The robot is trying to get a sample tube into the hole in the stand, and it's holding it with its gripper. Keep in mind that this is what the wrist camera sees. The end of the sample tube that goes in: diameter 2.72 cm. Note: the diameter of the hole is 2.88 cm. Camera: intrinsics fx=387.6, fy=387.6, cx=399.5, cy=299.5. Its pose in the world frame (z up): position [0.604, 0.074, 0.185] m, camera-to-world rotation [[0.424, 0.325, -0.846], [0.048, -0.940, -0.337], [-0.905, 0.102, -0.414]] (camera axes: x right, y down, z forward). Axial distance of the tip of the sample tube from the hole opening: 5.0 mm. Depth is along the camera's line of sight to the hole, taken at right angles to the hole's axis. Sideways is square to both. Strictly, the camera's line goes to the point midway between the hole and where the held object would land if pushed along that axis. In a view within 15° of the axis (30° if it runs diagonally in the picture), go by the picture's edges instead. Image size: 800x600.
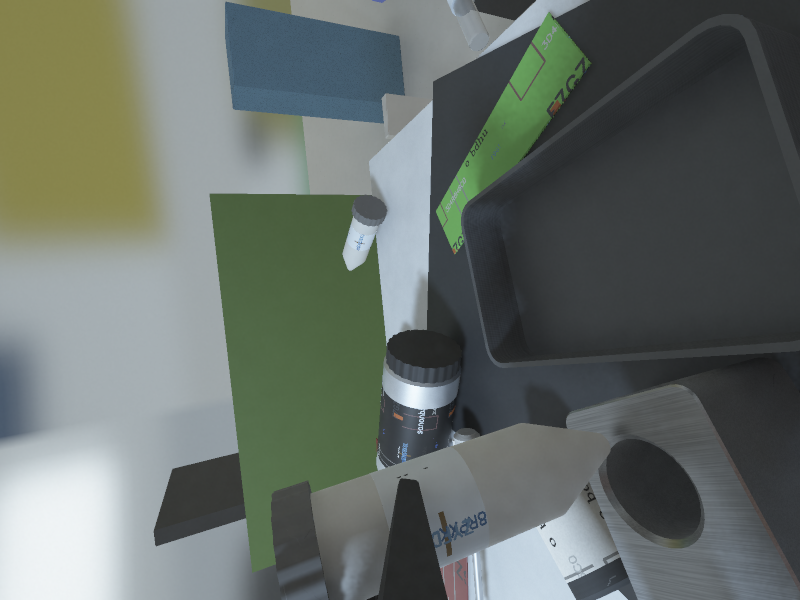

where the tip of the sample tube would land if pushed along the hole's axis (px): (612, 439)
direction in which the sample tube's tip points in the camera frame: [0.94, -0.20, 0.27]
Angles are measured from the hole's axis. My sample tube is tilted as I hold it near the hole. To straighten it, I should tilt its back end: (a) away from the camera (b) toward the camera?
b
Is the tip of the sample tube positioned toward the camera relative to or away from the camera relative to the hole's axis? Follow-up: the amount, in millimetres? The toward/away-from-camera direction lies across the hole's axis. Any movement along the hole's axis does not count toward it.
away, 0.4 mm
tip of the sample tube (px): (601, 443)
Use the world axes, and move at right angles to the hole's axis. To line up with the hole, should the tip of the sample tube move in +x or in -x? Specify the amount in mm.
+x, 13.2 mm
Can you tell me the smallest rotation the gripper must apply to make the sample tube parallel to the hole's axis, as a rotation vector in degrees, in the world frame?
[-8, 6, 0]
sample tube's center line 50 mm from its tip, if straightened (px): (473, 491)
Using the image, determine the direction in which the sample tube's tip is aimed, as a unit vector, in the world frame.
[0.10, 0.14, -0.98]
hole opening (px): (644, 488)
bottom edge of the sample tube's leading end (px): (608, 454)
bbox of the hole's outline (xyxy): [602, 440, 696, 541]
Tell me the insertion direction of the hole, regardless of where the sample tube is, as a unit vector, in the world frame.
[0.00, 0.00, -1.00]
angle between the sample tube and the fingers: 69 deg
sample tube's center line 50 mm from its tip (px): (462, 496)
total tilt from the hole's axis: 10 deg
